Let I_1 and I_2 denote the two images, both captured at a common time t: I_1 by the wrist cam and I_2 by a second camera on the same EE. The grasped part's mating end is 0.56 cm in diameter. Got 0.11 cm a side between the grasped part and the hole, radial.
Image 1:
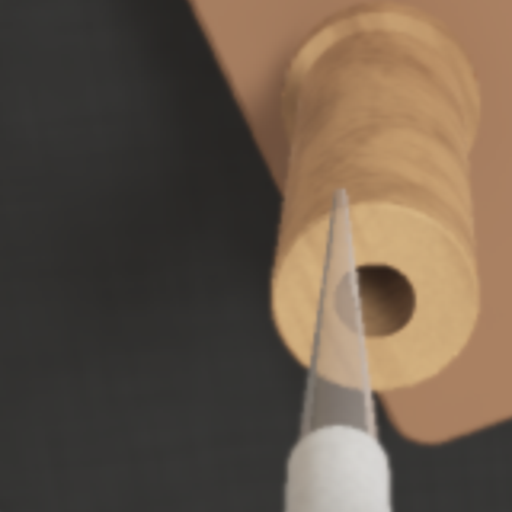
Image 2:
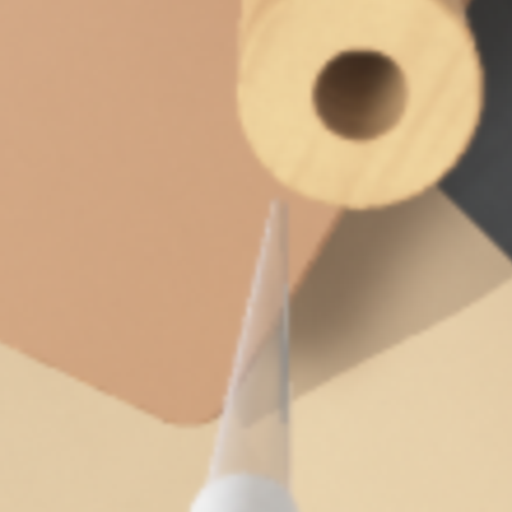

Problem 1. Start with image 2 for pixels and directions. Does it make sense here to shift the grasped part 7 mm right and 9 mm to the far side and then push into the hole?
No. That move goes the wrong way. Tilt the grasped part's tail end 2° right, pivoting on its tip. Shift the grasped part 7 mm right and 9 mm to the near side. Then guide it straight in.
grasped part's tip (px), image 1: [340, 193]
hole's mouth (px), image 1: [375, 301]
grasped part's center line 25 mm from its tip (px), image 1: [339, 299]
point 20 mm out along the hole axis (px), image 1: [372, 399]
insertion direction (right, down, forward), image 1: [0.00, -0.47, 0.88]
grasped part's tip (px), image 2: [278, 205]
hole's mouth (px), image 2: [360, 95]
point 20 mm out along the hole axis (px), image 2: [371, 180]
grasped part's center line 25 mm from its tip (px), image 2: [266, 326]
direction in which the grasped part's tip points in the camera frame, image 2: [0.04, -0.46, 0.89]
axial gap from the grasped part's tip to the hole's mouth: 0 mm
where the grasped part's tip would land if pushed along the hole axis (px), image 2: [278, 204]
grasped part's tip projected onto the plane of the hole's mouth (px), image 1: [340, 192]
